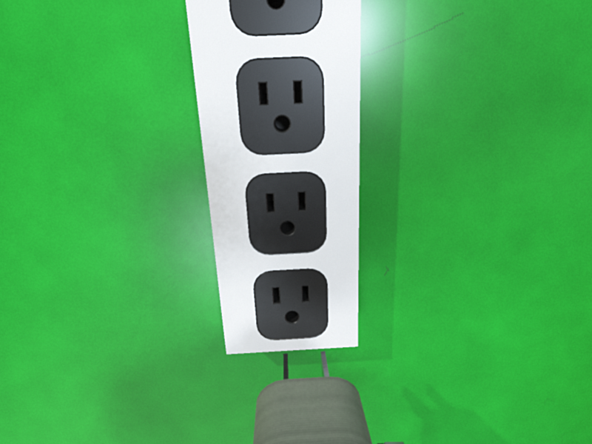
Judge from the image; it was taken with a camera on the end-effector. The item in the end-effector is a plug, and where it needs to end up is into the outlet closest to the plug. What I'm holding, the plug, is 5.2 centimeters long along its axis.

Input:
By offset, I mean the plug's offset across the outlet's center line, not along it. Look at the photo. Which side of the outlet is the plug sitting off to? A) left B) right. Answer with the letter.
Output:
B
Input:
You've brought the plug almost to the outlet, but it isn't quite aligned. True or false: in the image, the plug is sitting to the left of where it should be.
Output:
False
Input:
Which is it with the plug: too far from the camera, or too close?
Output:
Too far from the camera, 4.5 mm.
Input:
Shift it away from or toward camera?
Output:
Toward
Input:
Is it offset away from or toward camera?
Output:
Away
